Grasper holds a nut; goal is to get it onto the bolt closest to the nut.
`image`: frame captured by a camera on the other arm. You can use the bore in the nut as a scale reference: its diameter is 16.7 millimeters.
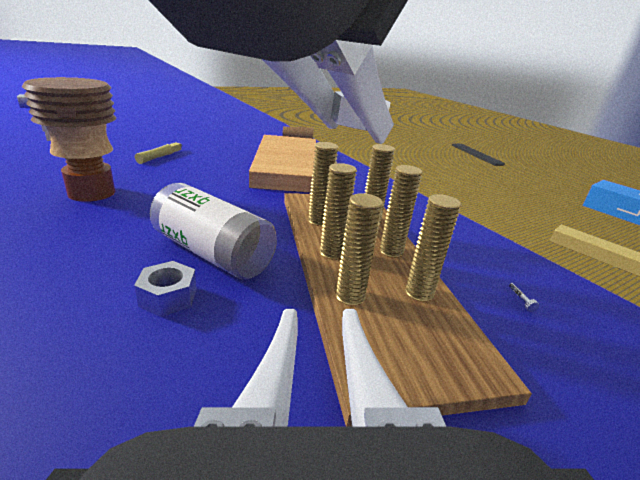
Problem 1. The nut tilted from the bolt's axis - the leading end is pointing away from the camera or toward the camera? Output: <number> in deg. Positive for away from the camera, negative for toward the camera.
-1
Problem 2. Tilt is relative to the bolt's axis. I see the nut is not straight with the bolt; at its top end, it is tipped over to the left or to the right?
It is tipped to the right.
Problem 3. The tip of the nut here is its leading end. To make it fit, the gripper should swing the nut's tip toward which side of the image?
Right
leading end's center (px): [356, 124]
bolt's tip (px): [343, 167]
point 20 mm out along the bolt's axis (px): [347, 131]
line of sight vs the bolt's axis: 72 degrees
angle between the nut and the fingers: 52 degrees
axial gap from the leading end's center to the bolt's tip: 24 mm
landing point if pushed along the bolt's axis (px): [350, 168]
